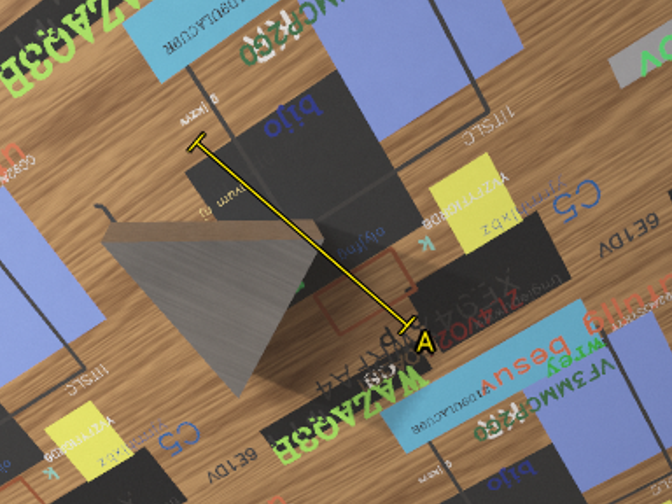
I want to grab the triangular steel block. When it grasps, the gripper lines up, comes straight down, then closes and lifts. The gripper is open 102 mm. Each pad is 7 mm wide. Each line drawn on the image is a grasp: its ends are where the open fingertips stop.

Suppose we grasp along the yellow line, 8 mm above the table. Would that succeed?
No
